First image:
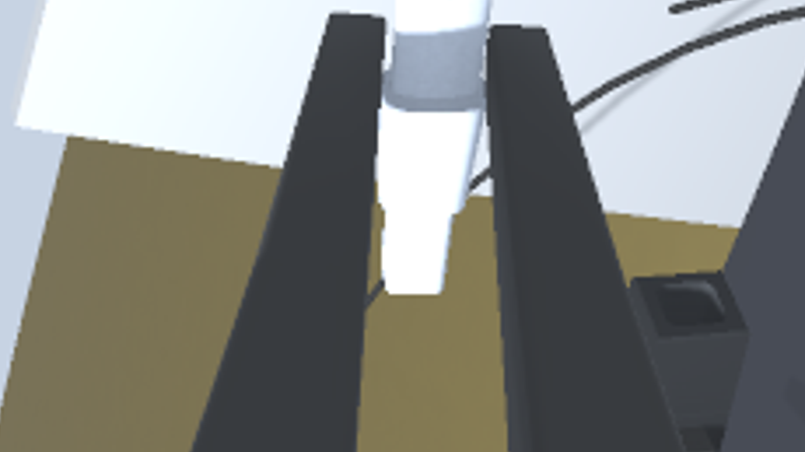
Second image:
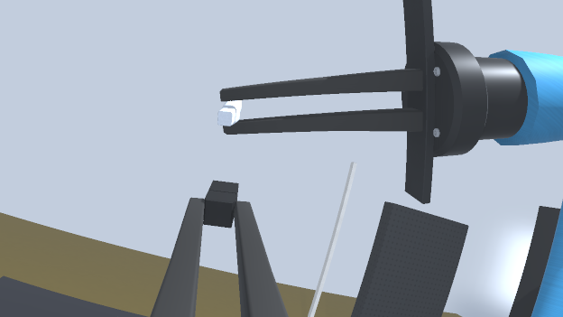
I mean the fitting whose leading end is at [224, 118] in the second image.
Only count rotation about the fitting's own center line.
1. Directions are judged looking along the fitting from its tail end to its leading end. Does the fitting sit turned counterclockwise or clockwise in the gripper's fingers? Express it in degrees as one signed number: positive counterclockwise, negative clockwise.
10
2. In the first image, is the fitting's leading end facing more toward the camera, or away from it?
away
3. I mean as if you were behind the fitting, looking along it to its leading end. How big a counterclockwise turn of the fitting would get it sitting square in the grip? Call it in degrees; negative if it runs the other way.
-10
